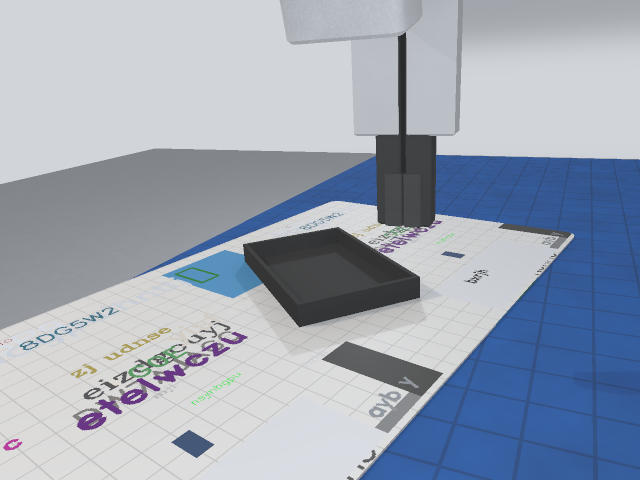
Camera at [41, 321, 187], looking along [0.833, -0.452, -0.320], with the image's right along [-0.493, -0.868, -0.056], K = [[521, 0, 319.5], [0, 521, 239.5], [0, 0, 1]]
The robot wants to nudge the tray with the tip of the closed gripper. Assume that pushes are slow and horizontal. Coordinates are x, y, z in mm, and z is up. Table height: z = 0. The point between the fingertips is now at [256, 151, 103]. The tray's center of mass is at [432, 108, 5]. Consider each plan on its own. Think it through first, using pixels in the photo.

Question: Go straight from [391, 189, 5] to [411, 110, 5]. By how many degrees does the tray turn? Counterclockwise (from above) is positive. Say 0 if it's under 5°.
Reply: Center of mass: [322, 272]
Path: [259, 312] to [332, 280]
Looking along the push, its line passes 20 mm right of the center of mass.
Pushing on the right turns it counterclockwise.
Answer: 28

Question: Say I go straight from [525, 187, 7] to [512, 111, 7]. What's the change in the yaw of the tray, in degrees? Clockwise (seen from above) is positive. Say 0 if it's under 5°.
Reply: Center of mass: [322, 272]
Path: [208, 260] to [282, 248]
Looking along the push, its line passes 78 mm left of the center of mass.
Pushing on the left turns it clockwise.
Answer: 23
